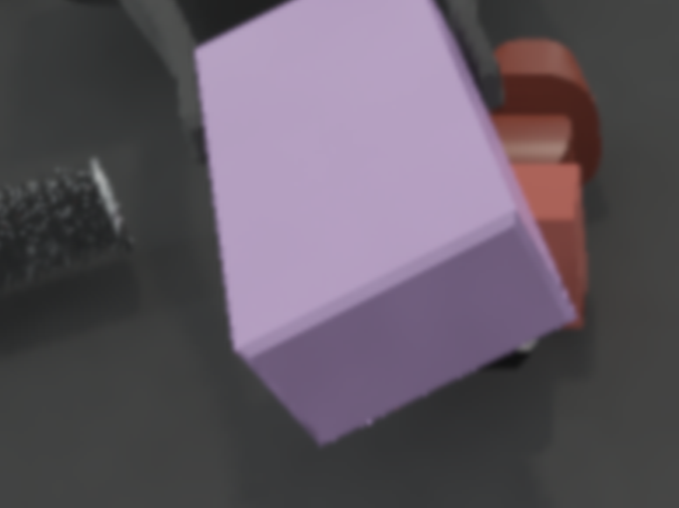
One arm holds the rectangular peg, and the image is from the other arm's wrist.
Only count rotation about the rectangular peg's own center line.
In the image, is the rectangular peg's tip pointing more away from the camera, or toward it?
Toward

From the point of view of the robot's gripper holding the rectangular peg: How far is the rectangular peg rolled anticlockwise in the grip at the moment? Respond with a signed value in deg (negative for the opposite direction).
-18

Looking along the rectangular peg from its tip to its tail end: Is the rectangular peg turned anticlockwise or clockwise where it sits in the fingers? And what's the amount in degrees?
Anticlockwise, 18 degrees
